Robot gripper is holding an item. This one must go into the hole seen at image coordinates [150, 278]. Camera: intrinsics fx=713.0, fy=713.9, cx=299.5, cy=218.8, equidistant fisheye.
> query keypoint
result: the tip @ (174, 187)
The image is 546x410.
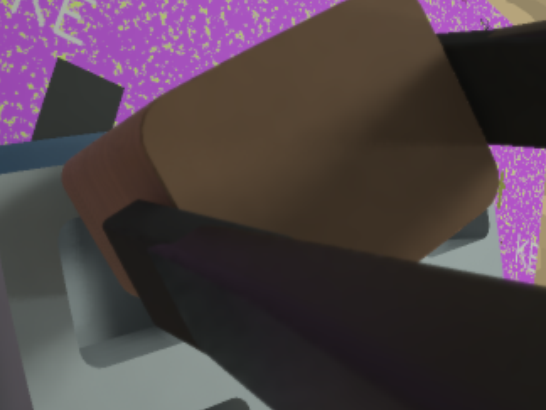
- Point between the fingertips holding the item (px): (295, 164)
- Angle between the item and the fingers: 14 degrees
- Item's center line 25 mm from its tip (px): (205, 181)
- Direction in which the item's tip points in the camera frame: [-0.43, 0.01, 0.90]
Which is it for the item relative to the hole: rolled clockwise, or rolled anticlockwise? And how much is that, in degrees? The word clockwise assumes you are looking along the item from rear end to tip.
20 degrees anticlockwise
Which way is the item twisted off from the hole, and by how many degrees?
Counterclockwise, 20°
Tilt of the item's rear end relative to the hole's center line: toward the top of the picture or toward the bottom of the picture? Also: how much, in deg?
2 degrees down
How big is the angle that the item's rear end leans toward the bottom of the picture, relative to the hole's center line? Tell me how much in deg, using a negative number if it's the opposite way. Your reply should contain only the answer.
2
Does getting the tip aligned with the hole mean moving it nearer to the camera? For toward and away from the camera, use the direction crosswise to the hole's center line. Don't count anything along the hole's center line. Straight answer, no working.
No
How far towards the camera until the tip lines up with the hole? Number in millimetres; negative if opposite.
-1.3
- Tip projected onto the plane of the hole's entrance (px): (140, 192)
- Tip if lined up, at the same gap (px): (185, 279)
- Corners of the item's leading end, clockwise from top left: (52, 168), (217, 76), (286, 204), (132, 304)
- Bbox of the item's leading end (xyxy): [52, 76, 286, 304]
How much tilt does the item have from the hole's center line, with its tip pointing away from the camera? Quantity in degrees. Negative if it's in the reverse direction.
17
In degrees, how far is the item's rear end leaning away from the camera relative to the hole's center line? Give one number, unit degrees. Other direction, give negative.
-17
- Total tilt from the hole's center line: 17 degrees
